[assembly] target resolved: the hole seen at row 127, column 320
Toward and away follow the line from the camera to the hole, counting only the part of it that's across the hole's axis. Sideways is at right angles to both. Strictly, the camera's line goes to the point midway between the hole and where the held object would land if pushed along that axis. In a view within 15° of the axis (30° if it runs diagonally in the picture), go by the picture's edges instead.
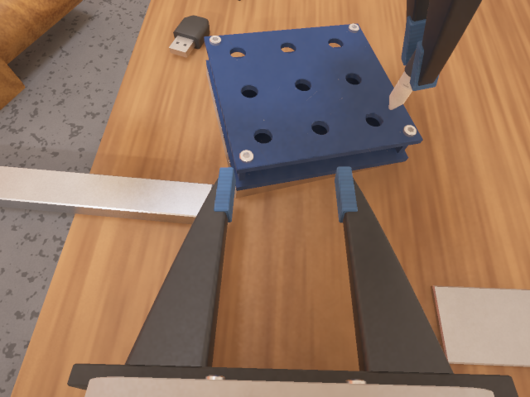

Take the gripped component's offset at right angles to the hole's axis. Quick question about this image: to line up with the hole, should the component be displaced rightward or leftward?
It should be displaced leftward.
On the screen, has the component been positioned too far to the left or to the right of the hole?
It has been positioned too far to the right.
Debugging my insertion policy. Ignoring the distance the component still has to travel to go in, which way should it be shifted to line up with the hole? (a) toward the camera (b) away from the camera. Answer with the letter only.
a
